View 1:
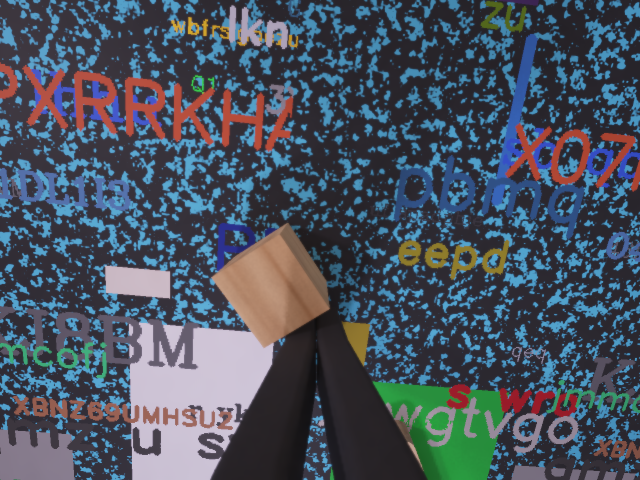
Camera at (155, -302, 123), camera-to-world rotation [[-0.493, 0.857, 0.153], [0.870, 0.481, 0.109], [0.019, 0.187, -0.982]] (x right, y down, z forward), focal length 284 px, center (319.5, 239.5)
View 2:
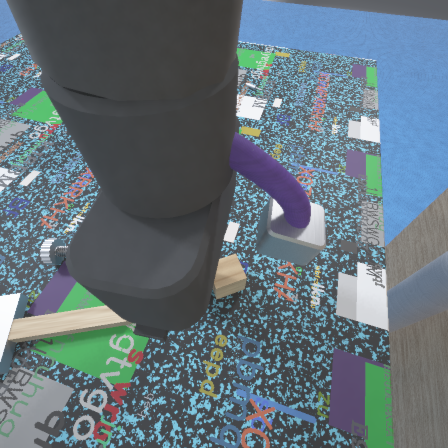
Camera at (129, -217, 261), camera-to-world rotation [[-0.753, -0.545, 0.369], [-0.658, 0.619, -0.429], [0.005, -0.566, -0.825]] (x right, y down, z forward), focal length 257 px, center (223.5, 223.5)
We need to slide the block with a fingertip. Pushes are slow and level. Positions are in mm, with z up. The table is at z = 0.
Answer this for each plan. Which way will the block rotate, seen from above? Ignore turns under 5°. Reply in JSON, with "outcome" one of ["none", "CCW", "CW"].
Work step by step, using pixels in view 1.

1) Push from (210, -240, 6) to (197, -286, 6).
Center of mass: (277, 279)
Path: (374, 359) to (298, 289)
The line of the push goes through the center of mass.
That leaves almost no lever to turn it.
Answer: {"outcome": "none"}
